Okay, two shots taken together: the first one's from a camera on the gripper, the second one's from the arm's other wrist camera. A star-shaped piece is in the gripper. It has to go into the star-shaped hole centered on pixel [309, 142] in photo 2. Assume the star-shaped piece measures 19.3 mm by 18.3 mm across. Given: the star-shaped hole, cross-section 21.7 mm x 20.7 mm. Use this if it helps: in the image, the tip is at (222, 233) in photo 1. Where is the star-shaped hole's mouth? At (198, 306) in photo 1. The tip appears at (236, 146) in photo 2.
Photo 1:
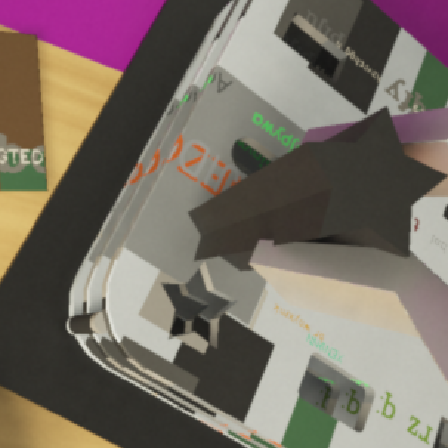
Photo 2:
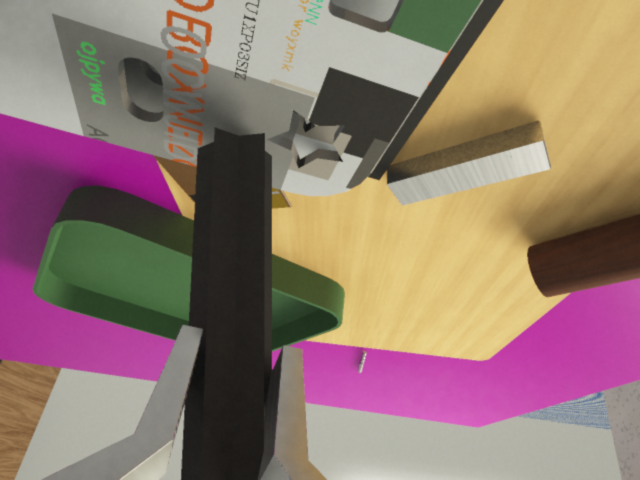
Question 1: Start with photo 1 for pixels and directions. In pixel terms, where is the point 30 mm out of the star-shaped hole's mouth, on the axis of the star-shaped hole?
(268, 297)

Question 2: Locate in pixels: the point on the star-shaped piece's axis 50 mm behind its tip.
(295, 209)

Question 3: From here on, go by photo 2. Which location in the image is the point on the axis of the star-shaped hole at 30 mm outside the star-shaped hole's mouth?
(292, 239)

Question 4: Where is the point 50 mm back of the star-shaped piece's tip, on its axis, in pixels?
(232, 346)

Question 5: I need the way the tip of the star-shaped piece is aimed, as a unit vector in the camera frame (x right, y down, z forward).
[-0.03, -0.96, 0.28]

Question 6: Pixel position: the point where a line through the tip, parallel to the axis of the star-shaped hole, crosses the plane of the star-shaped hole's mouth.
(240, 133)

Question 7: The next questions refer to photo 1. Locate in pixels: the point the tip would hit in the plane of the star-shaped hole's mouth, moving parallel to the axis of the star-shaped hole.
(213, 236)

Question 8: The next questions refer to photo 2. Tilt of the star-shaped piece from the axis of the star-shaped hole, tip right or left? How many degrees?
Left, 12°

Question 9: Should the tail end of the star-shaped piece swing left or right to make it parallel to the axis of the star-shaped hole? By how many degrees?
Left, 12°

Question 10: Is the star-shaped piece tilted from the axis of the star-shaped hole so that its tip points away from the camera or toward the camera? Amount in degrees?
Toward, 13°

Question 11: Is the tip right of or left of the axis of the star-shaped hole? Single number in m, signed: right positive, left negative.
-0.018

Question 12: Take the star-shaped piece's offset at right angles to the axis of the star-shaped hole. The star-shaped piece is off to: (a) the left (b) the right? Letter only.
a

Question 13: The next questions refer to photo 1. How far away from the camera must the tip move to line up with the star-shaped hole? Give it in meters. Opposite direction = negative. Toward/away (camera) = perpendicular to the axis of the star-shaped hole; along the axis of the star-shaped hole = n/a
-0.009

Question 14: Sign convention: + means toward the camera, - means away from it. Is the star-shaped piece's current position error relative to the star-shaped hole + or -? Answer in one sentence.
The error is -.
